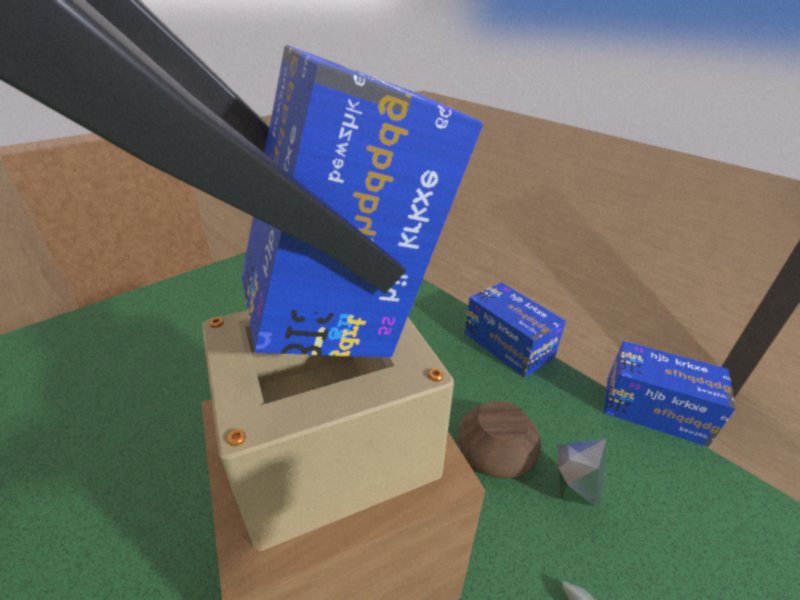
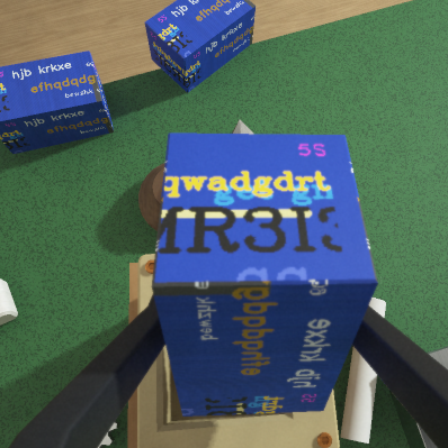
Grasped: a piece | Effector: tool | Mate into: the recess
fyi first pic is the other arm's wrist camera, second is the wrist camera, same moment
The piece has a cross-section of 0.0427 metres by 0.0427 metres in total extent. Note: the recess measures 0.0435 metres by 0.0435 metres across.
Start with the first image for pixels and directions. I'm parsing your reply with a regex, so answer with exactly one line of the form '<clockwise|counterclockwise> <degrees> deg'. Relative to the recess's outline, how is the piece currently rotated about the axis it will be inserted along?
clockwise 3 deg

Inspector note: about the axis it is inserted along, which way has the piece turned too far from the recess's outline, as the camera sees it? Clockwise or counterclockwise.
clockwise

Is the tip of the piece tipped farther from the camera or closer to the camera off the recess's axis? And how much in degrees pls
closer, 4 deg

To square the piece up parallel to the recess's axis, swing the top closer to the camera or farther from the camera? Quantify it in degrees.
closer, 4 deg

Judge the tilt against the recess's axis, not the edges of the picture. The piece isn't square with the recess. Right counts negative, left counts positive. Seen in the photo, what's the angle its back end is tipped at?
-19°

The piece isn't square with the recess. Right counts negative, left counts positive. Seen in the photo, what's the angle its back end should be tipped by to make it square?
19°

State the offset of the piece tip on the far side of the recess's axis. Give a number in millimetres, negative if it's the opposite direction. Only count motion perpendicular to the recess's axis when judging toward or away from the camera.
-9.1
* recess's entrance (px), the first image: (312, 342)
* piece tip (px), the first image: (313, 317)
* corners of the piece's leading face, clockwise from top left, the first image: (243, 279), (353, 291), (389, 357), (256, 352)
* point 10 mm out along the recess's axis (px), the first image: (309, 321)
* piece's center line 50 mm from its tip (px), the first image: (353, 172)
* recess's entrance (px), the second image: (223, 356)
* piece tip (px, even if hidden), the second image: (251, 349)
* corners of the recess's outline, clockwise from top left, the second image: (161, 300), (277, 293), (287, 414), (162, 425)
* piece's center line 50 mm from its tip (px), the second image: (257, 264)
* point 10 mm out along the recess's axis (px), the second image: (223, 353)
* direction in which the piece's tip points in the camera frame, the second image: [-0.07, 0.62, 0.78]
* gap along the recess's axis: 18.7 mm
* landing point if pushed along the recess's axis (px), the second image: (248, 354)
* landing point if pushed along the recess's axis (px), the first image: (318, 357)
